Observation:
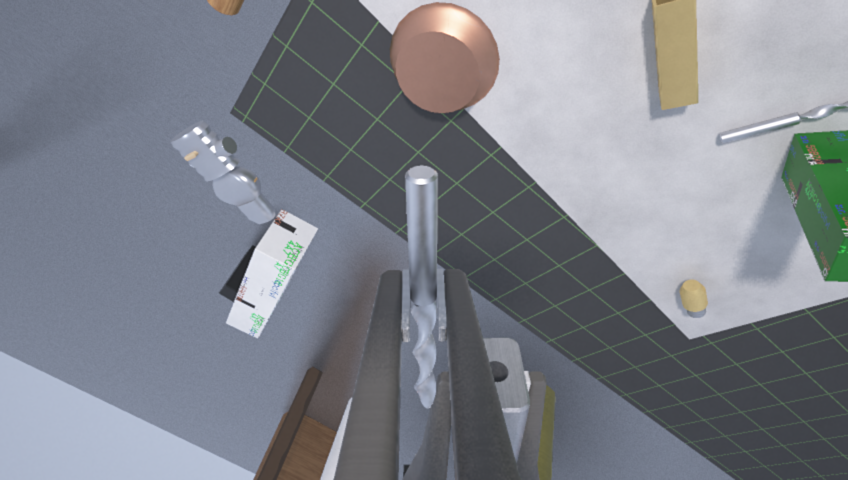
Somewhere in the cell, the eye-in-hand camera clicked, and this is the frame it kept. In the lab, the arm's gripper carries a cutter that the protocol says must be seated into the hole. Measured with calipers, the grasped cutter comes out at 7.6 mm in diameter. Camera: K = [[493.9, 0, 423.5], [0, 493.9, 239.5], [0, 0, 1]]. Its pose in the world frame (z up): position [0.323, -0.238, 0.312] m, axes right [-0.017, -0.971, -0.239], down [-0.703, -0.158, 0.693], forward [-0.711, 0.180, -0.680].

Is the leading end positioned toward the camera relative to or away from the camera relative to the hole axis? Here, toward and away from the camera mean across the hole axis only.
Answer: Toward
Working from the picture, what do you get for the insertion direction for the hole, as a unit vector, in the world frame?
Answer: [-0.99, -0.02, 0.10]
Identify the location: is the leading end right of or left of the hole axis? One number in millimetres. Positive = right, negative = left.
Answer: -24.9
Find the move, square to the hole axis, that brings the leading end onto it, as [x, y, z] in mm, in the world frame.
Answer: [-1.6, -22.4, -20.6]
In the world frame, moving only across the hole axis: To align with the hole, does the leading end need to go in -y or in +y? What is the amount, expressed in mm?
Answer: 22.4 mm -y
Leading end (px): [425, 399]
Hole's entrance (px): [495, 371]
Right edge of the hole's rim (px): [508, 372]
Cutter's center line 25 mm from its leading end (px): [424, 354]
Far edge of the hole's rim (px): [495, 361]
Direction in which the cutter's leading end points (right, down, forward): [0.01, 0.77, 0.64]
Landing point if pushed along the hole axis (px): [425, 406]
